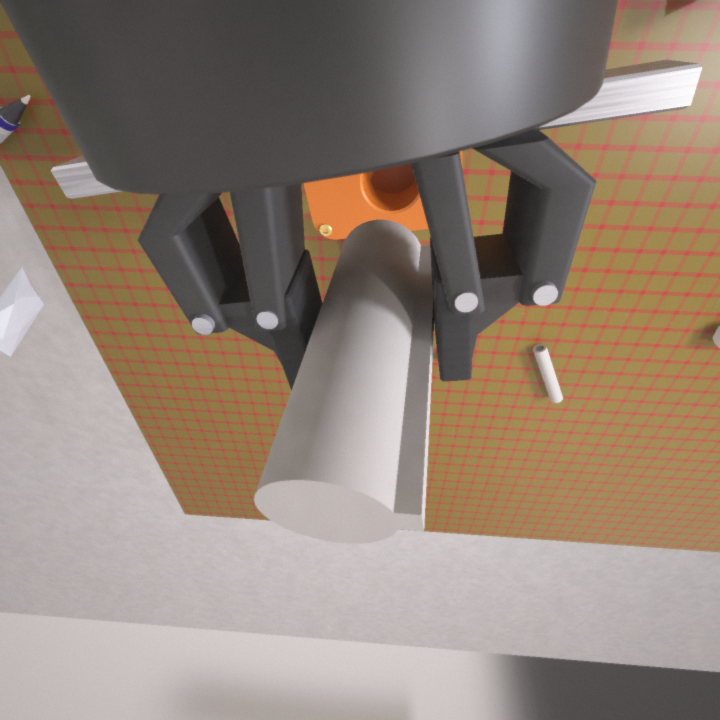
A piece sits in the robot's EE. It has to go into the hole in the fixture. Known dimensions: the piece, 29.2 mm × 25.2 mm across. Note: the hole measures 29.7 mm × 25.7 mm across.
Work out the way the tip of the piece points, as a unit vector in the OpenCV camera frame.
[0.15, -0.72, 0.68]
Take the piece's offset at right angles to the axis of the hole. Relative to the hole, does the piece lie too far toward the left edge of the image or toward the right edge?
It lies too far toward the left edge.
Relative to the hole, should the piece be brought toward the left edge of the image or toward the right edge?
It should be brought toward the right edge.
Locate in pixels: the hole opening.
[391, 181]
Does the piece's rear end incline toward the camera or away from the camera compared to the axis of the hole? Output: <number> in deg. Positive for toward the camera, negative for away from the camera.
-7
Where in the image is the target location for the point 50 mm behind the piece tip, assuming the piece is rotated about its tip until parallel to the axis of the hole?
[373, 360]
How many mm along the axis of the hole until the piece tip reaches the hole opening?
65.7 mm
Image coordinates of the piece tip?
[382, 257]
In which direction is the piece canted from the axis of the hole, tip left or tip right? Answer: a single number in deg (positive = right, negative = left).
4
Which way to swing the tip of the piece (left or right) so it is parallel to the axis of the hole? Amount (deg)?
left, 4 degrees
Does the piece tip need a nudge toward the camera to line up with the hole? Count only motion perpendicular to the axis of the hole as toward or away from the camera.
yes
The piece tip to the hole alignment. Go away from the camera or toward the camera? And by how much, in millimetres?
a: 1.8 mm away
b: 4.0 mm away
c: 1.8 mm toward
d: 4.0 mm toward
d
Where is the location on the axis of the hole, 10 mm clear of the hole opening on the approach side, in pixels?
[391, 188]
